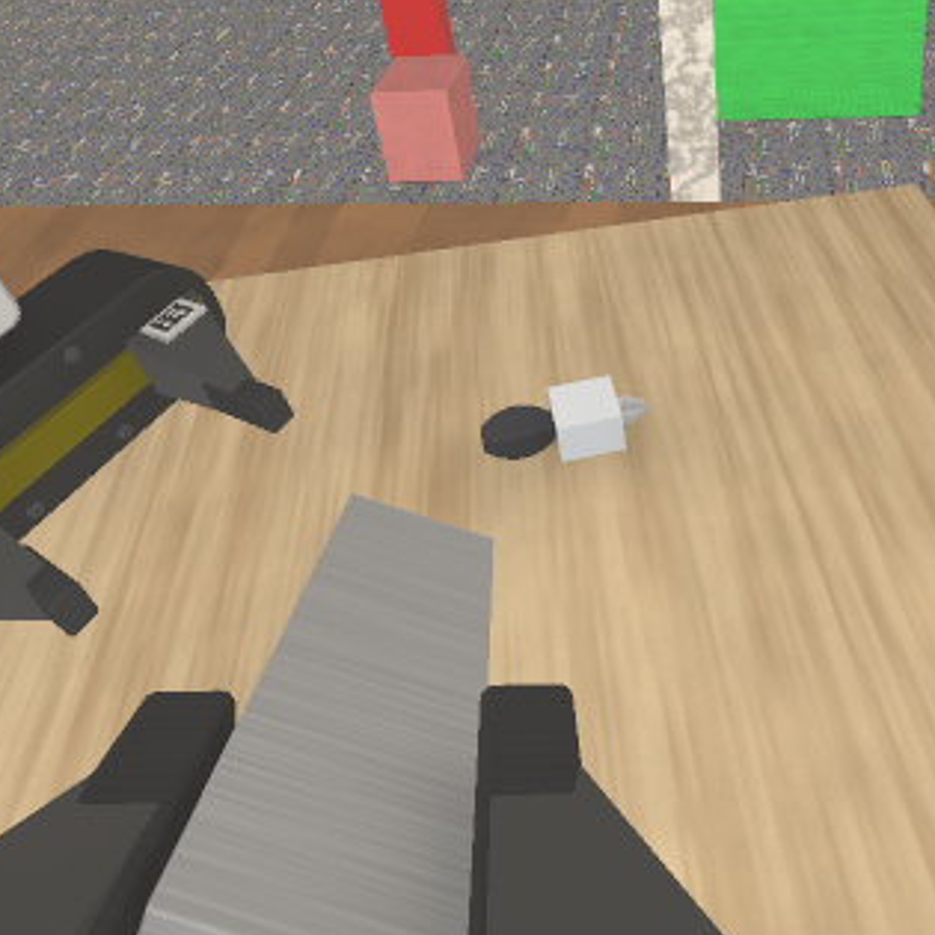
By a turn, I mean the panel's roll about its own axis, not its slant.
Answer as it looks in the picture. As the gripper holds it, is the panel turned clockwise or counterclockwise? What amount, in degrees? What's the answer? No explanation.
clockwise, 18°
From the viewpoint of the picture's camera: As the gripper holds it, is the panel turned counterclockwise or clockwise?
clockwise
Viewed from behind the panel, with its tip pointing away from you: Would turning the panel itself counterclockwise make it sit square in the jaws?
yes
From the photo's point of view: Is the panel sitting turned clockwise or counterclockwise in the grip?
clockwise
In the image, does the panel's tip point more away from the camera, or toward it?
away
